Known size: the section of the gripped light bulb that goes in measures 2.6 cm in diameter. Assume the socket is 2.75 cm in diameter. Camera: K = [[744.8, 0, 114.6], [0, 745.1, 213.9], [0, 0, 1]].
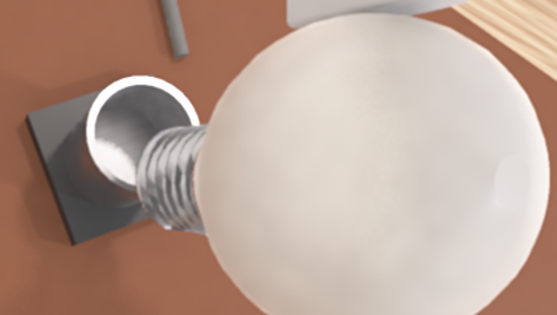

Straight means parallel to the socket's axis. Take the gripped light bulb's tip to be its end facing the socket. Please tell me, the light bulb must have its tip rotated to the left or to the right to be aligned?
To the right.

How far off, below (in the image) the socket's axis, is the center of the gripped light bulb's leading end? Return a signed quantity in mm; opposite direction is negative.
13.1

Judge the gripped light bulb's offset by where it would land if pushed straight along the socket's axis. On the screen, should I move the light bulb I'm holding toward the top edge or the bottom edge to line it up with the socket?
top

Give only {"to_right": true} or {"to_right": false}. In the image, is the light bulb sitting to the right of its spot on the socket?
{"to_right": true}

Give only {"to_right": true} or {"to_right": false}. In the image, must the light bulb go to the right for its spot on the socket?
{"to_right": false}

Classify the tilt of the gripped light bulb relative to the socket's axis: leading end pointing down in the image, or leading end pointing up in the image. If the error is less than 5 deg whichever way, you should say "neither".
up

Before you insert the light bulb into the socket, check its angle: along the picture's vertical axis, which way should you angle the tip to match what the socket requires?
Down

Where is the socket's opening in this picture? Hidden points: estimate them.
(145, 134)

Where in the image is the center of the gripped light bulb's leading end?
(177, 179)

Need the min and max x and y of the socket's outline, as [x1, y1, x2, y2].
[93, 83, 194, 186]

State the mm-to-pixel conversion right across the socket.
3.7

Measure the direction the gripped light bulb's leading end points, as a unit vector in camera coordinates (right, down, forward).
[-0.47, -0.05, 0.88]

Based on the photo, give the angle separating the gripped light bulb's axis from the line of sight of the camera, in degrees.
33.0

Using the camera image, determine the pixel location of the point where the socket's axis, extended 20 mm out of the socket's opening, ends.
(168, 116)

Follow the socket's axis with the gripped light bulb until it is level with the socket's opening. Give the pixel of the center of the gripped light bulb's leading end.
(165, 185)

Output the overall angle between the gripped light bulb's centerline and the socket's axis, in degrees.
16.9
